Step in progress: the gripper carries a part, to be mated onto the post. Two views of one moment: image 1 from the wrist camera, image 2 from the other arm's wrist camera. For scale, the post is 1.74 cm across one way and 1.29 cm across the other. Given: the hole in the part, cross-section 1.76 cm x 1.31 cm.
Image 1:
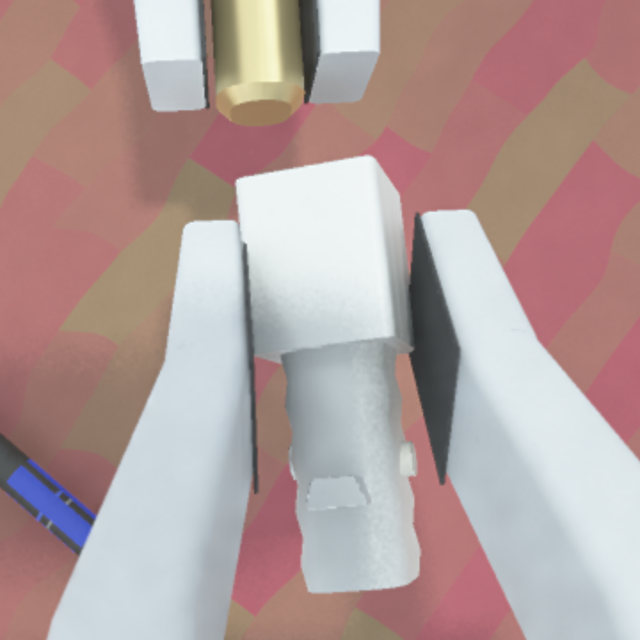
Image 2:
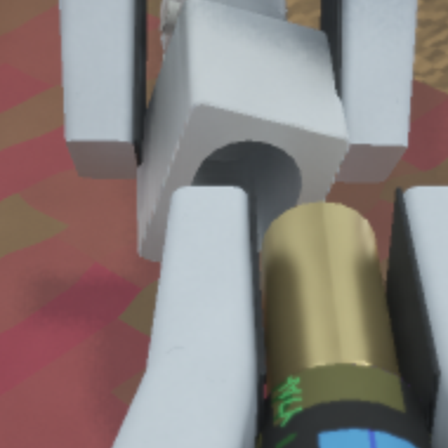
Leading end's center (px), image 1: (321, 187)
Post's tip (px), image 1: (260, 113)
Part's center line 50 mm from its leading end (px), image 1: (359, 533)
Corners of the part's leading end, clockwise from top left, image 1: (232, 178), (372, 153), (400, 194), (278, 214)
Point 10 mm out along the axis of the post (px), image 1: (264, 179)
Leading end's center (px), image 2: (241, 200)
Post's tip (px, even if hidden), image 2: (316, 255)
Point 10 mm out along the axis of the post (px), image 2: (310, 206)
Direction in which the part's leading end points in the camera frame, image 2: [0.04, 0.65, -0.76]
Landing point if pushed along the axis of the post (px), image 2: (244, 256)
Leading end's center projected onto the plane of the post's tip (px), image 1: (316, 110)
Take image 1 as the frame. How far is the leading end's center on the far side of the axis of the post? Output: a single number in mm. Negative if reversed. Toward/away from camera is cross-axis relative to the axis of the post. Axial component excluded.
+1
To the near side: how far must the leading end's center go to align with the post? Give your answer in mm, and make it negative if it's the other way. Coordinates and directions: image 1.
+1
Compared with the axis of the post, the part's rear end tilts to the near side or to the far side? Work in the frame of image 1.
Near side
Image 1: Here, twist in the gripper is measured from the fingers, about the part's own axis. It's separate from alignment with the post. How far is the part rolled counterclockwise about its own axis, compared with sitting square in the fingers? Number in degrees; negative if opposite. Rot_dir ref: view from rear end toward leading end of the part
+17
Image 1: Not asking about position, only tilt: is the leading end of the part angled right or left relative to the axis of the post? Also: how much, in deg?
Left, 2°
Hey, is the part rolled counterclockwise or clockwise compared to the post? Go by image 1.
Counterclockwise
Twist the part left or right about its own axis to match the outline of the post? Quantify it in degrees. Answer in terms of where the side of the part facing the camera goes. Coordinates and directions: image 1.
Right, 18°
